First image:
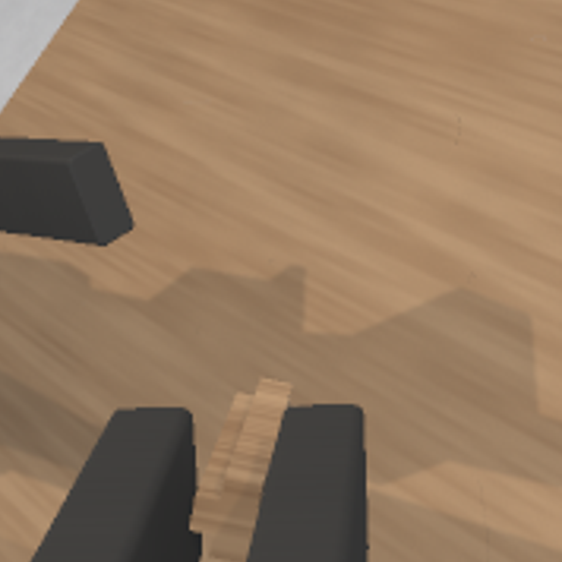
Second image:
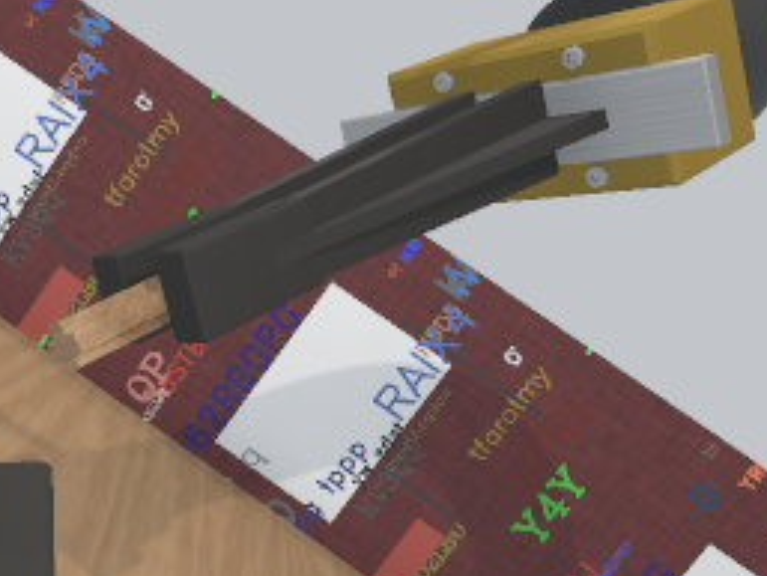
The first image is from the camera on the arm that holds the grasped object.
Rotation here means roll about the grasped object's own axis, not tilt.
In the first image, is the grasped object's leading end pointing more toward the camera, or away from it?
away
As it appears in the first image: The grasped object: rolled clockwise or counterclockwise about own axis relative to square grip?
clockwise
